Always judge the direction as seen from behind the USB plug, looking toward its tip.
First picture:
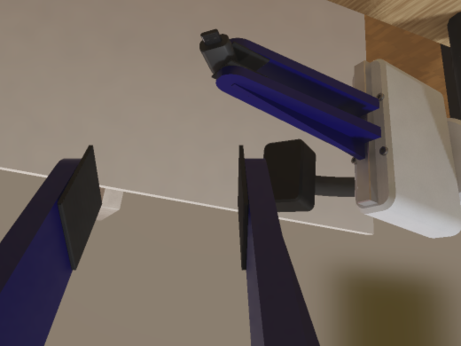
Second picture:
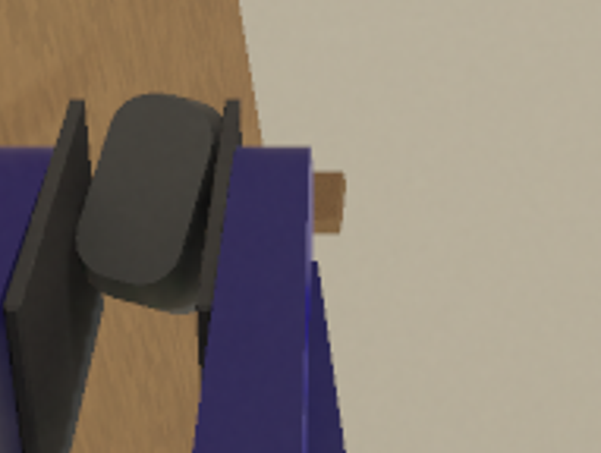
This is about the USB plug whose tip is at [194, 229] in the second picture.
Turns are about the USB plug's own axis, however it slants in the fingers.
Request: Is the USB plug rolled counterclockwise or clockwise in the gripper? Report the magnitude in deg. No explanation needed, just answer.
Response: clockwise, 14.7 degrees
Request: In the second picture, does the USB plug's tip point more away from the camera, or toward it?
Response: away
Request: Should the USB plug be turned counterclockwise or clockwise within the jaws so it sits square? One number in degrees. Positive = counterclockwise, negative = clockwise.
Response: 14.7
